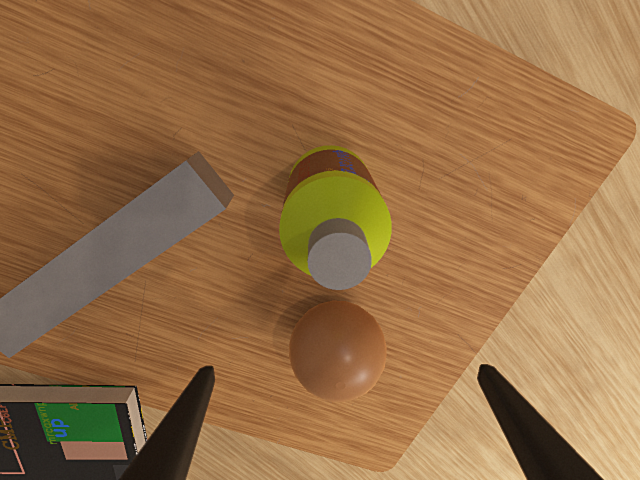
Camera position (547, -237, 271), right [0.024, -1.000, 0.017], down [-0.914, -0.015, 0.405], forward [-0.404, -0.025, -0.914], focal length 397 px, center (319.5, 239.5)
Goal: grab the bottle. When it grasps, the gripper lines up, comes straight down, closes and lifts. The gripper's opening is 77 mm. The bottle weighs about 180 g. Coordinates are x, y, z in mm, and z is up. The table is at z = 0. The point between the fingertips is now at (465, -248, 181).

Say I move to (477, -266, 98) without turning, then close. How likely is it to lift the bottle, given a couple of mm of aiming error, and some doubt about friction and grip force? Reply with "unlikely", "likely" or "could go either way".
could go either way

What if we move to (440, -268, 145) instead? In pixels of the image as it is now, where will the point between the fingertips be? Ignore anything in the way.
(385, 357)

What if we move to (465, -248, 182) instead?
(347, 377)
